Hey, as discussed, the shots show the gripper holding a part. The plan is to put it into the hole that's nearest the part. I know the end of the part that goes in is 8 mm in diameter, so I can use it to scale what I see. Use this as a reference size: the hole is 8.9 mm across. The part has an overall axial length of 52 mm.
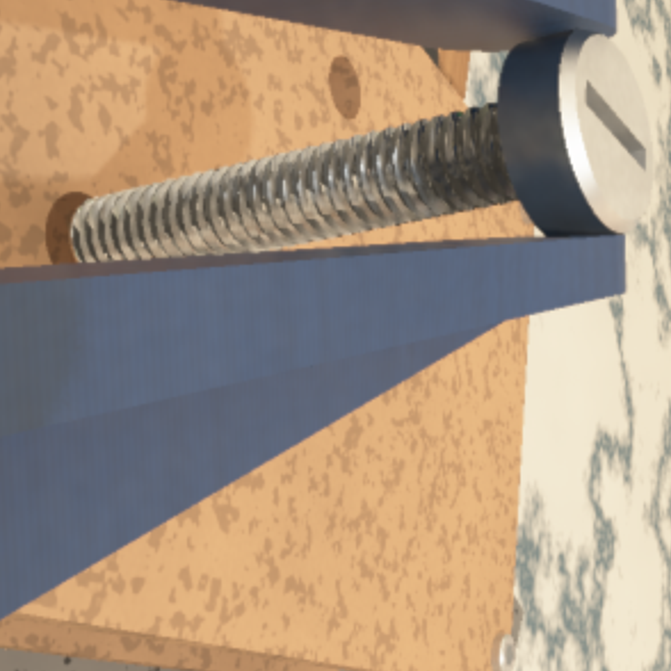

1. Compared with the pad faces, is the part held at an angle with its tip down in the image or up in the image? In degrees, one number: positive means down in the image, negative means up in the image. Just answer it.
7.7
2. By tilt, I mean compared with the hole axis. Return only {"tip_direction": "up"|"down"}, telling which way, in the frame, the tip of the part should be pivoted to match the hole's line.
{"tip_direction": "up"}
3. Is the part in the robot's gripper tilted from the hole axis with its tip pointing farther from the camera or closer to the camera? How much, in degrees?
farther, 7.2°
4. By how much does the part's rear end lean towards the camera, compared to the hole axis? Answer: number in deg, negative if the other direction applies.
7.2
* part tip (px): [101, 240]
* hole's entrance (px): [80, 239]
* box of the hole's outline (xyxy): [45, 191, 113, 287]
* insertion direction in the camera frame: [-0.95, 0.09, 0.31]
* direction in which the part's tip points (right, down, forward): [-0.89, 0.15, 0.43]
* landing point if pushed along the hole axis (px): [80, 243]
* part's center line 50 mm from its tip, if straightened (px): [629, 180]
